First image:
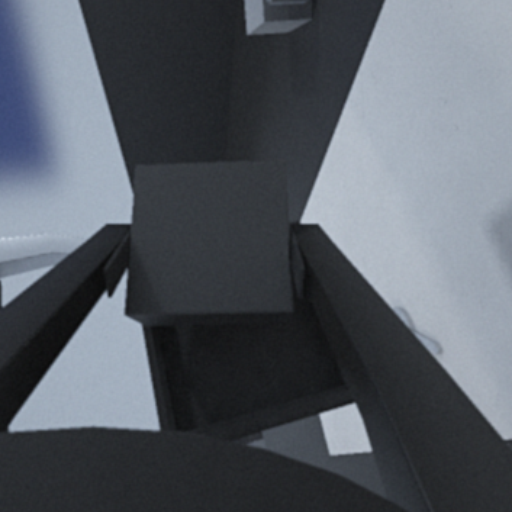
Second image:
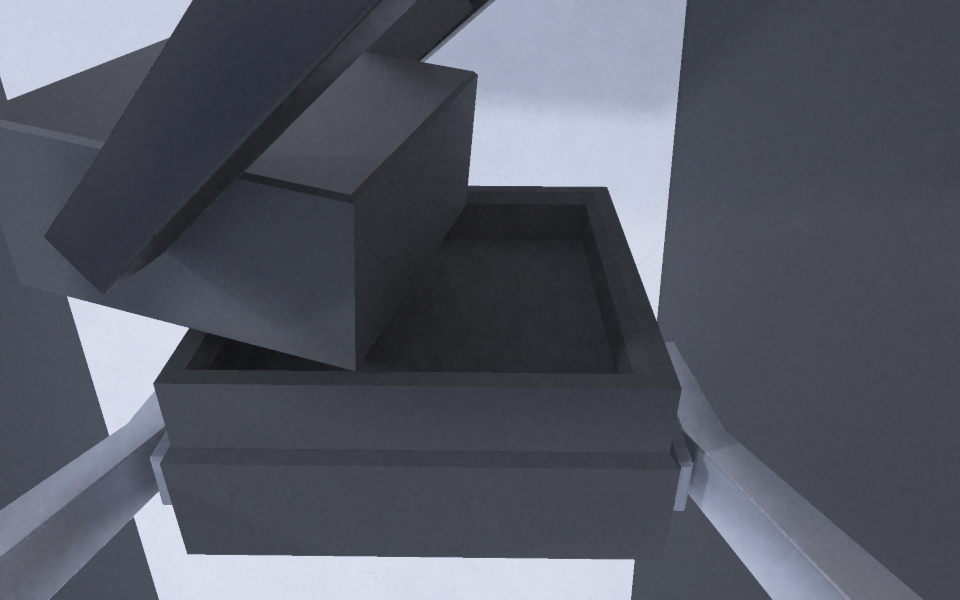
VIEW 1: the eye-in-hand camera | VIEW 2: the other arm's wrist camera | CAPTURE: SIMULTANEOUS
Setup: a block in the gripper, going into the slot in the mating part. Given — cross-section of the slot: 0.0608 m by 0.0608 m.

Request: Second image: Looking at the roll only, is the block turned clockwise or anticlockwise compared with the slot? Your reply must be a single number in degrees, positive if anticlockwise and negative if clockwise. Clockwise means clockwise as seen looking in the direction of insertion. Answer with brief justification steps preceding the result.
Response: Across its leading end, its midline runs from (141, 211) to (416, 275)
Matched to the slot, that would run from (120, 228) to (424, 254)
So it's rolled about 15° clockwise
Final answer: -15
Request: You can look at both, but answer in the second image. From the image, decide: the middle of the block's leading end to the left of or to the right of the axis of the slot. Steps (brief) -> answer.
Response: Leading end at (274, 242), slot at (434, 261)
Gap along the axis ≈ 4.5 mm
Pushed straight in, it lands at (277, 264)
Its miss has a component of 155.8 px to the left
Scale that way ≈ 5.76 px/mm
Offset = 155.8 / 5.76 = 27.0 mm
Final answer: left
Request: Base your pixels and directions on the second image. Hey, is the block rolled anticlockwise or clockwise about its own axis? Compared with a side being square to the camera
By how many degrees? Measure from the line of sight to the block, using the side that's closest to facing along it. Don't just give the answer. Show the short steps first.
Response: Across its leading end, its midline runs from (141, 211) to (416, 275)
Square to the camera, that would run from (108, 251) to (422, 233)
So it's rolled about 31° clockwise
Final answer: clockwise, 31 degrees
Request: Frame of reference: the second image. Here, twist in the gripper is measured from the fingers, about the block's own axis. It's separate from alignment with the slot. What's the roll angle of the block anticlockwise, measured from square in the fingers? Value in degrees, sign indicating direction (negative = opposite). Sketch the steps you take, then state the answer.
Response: Across its leading end, its midline runs from (141, 211) to (416, 275)
Square in the fingers, that would run from (142, 210) to (416, 276)
So it's rolled about 1° anticlockwise
Final answer: +1
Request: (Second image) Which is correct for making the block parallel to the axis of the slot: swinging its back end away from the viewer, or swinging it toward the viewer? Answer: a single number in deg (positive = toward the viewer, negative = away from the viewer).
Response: -5
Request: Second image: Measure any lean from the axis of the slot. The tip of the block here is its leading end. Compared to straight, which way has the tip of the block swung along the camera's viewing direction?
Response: Away from the camera
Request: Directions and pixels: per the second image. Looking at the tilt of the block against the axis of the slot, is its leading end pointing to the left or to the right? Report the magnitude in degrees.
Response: left, 4 degrees
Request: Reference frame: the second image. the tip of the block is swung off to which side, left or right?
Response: left
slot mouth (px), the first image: (239, 324)
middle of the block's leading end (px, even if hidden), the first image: (217, 255)
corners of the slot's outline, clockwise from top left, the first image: (145, 271), (292, 233), (345, 384), (176, 434)
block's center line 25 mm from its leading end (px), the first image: (209, 234)
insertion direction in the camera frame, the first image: [0.01, 0.42, 0.91]
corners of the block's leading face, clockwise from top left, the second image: (29, 286), (222, 157), (461, 208), (352, 370)
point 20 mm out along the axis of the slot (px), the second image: (430, 152)
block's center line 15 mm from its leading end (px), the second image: (267, 161)
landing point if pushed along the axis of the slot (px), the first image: (217, 260)
